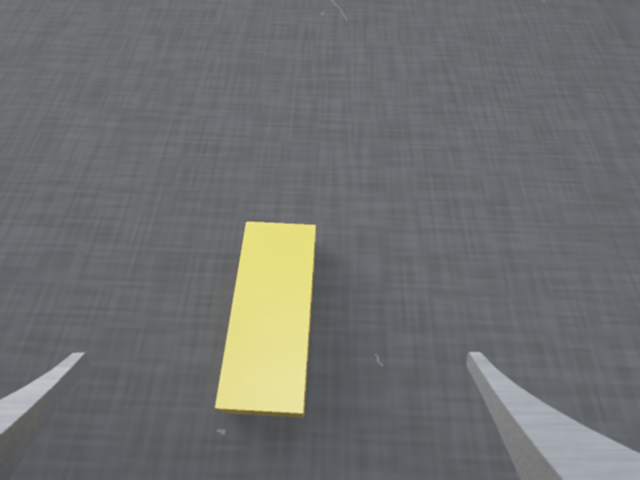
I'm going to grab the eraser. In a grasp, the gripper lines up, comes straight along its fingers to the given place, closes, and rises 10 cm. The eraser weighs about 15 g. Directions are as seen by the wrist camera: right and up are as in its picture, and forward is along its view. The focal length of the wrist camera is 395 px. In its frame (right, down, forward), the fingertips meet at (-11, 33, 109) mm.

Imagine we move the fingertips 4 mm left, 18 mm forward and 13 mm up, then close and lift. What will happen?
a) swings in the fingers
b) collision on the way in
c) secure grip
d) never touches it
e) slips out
c

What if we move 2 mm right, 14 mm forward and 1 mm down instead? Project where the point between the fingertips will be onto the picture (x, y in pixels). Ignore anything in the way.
(288, 346)

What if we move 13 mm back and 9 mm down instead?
(273, 408)
